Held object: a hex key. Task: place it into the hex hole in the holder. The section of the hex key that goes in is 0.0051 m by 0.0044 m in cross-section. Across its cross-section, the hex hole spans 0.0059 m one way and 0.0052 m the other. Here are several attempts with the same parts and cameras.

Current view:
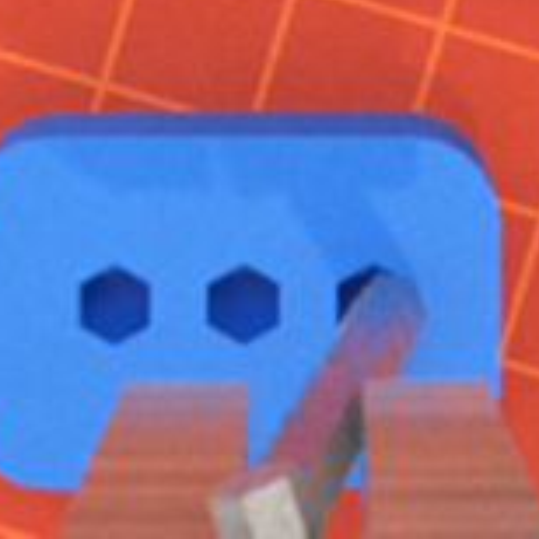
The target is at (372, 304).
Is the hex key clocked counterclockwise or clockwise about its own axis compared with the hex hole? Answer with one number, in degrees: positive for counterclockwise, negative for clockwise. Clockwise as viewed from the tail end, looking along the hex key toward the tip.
19.7
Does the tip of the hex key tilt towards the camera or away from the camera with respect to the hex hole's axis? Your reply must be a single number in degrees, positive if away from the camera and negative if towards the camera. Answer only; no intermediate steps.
4.3

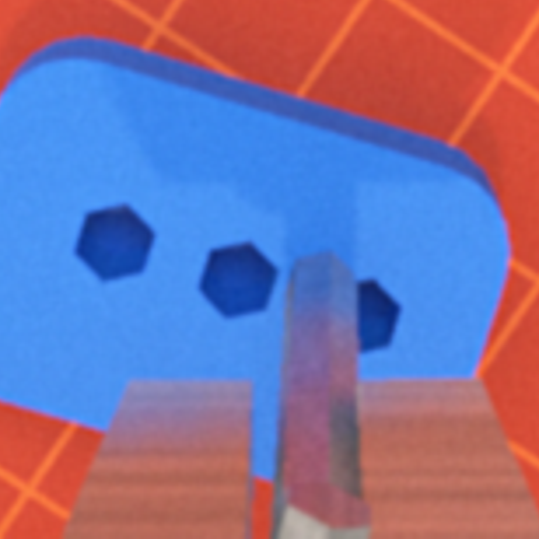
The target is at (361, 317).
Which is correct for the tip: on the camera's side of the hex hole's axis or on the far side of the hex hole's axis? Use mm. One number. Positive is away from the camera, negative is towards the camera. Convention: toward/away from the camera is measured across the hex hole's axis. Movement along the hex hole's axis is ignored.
-2.7
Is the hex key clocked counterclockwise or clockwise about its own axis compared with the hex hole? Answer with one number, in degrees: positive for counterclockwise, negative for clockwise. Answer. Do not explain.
1.8
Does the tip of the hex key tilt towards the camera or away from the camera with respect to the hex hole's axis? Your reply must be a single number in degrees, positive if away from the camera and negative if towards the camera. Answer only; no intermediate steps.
-0.7

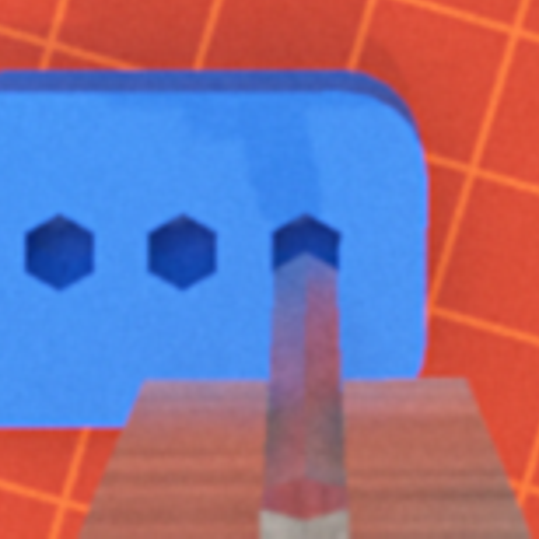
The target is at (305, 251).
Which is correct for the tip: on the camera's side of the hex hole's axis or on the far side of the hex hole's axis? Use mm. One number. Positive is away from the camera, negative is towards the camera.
0.0
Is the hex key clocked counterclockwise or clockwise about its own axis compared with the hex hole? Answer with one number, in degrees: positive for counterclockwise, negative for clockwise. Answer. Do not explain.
0.0
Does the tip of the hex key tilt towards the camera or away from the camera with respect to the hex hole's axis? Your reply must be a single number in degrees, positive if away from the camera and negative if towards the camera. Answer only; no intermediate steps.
0.0

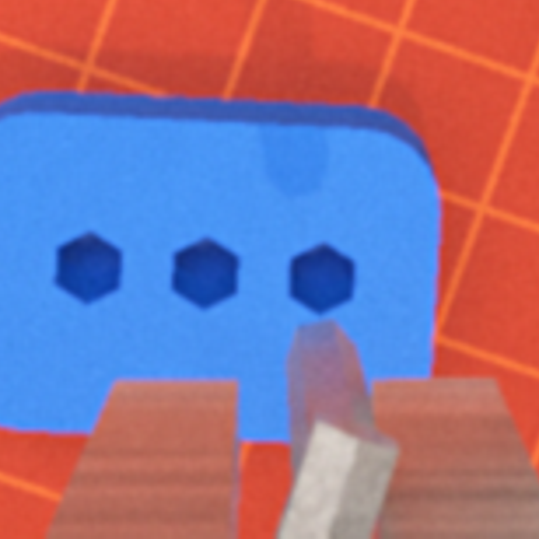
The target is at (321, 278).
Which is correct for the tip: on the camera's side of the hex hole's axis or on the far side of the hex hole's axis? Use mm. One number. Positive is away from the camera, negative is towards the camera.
-0.3
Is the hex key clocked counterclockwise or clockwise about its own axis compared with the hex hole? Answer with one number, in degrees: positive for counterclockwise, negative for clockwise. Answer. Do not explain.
-16.3
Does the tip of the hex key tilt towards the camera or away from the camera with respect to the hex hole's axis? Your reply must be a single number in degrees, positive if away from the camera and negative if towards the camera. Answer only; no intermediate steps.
11.7

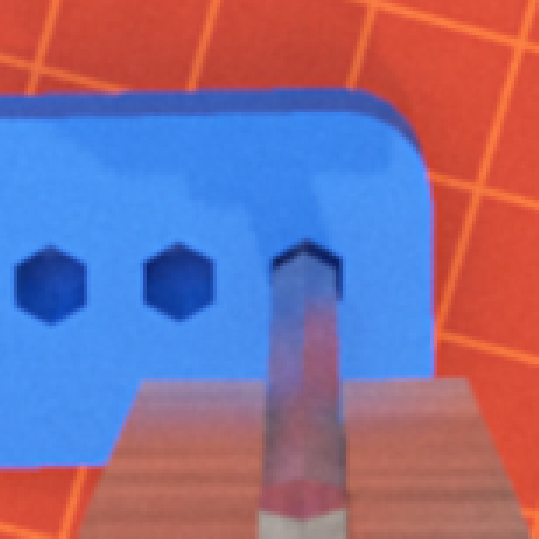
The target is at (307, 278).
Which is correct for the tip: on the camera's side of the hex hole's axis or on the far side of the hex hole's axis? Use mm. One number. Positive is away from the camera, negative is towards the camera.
0.1
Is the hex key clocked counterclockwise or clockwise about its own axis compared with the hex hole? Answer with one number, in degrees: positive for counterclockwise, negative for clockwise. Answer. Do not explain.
0.0
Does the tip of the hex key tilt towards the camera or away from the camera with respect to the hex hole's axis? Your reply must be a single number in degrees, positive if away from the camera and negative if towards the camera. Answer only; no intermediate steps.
0.2

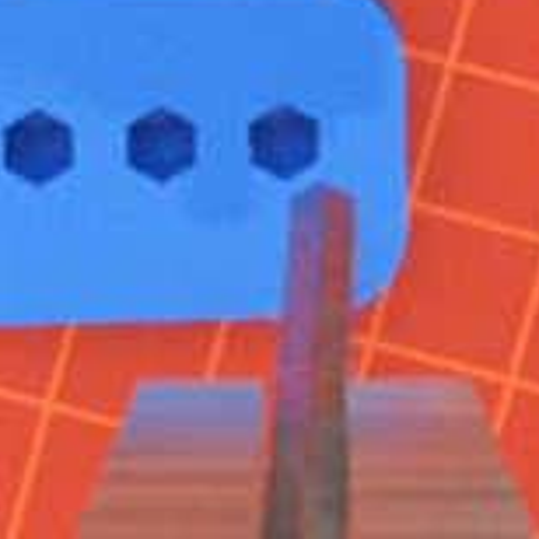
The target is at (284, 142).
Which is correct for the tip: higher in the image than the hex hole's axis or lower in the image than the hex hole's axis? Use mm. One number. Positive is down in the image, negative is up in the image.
2.5
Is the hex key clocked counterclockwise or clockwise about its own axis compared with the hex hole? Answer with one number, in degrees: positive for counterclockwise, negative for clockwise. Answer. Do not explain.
-0.1
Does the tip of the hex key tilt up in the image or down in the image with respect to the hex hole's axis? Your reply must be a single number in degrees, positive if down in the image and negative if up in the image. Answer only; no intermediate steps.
-15.0

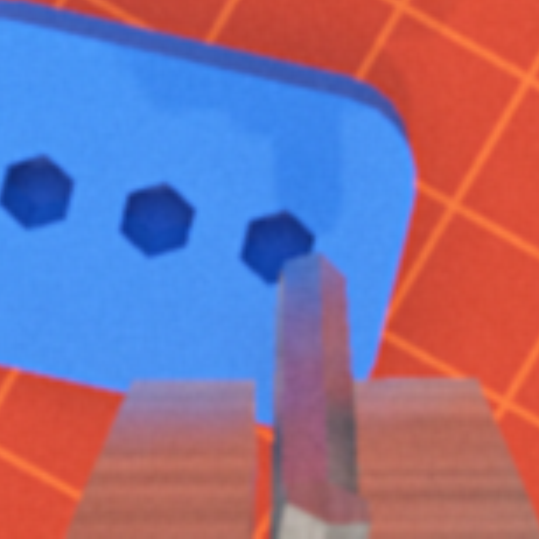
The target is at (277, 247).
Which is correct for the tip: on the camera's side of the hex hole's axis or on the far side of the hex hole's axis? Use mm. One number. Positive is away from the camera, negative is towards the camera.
0.4
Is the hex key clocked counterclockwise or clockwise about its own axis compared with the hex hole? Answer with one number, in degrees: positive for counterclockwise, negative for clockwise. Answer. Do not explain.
-0.3
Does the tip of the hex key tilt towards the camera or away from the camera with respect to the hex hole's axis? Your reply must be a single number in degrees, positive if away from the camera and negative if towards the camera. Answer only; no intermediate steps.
-0.2

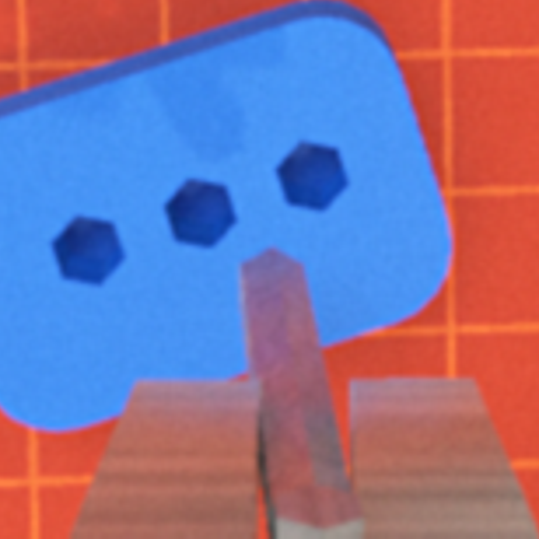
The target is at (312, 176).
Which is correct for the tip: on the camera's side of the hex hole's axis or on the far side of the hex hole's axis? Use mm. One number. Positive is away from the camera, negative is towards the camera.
2.8
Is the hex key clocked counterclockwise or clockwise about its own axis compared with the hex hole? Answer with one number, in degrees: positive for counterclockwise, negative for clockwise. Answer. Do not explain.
-20.7
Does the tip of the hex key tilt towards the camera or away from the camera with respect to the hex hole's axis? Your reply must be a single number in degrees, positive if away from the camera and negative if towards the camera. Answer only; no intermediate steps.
-1.1
